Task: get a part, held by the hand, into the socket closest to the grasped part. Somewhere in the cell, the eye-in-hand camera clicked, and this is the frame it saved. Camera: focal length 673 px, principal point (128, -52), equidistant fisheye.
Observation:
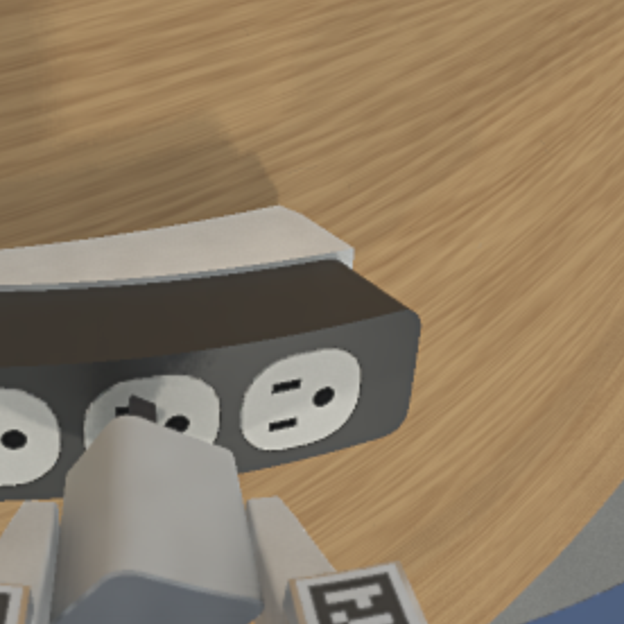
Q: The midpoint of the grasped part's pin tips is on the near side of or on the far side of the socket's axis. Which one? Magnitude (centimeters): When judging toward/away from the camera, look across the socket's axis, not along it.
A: 0.5 cm to the near side

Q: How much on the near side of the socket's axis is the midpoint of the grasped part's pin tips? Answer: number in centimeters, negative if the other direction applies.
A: +0.5

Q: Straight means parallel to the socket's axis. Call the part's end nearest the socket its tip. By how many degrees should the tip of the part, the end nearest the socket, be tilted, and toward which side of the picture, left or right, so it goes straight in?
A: 12° to the left

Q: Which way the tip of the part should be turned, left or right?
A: It should be turned to the left.

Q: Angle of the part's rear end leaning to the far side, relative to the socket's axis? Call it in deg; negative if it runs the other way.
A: +1

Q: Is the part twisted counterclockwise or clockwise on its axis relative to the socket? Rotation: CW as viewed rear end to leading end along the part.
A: clockwise

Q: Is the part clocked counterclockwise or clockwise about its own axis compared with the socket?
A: clockwise

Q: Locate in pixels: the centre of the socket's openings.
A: (153, 428)

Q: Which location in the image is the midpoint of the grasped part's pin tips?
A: (147, 425)

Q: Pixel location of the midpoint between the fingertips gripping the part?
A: (151, 523)

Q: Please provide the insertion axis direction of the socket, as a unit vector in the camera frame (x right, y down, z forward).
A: [-0.19, 0.08, 0.98]

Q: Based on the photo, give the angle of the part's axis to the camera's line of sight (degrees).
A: 41

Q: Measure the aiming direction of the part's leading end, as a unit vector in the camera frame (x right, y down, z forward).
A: [0.00, 0.00, 1.00]

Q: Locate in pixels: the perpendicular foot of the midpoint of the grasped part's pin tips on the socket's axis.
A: (157, 438)

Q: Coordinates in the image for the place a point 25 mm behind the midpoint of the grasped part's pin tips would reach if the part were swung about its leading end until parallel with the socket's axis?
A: (174, 489)

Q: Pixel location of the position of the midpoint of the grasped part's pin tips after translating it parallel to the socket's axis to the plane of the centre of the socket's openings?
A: (143, 415)

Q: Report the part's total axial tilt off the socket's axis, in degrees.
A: 12
